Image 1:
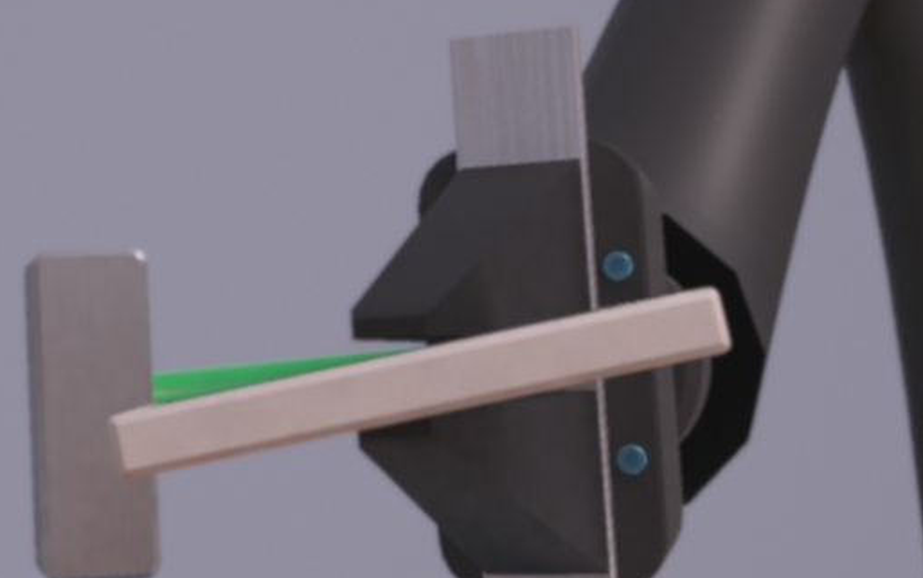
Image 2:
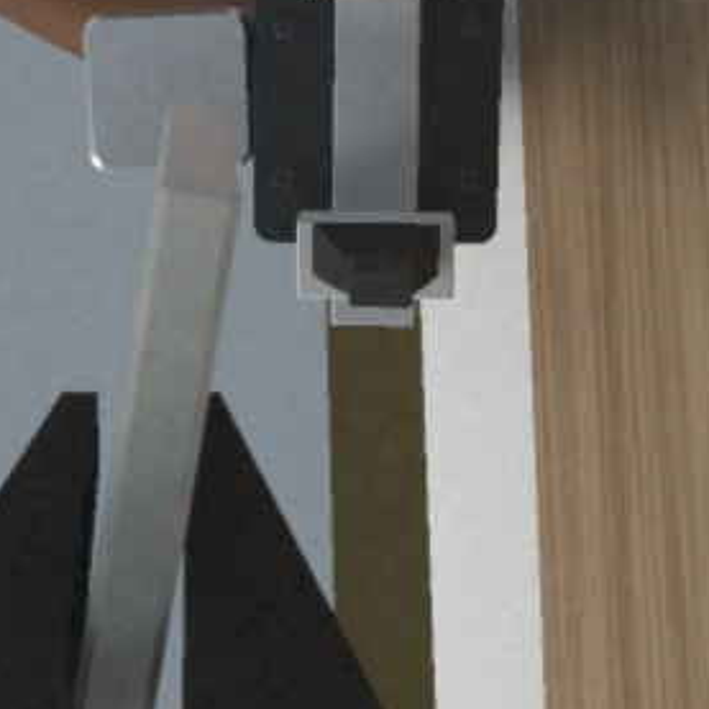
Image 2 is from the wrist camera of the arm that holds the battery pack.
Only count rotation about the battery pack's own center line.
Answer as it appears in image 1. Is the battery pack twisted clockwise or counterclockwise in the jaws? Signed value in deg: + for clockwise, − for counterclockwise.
-9

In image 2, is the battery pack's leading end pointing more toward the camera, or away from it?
away
